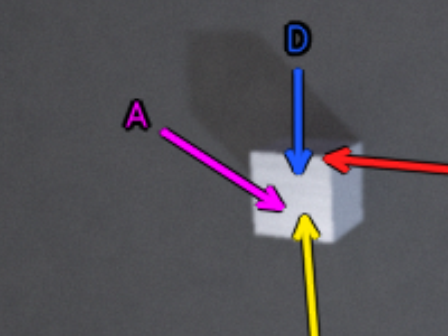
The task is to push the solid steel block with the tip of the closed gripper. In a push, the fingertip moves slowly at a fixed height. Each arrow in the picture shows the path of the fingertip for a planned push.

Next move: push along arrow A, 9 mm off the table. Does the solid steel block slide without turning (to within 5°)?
No
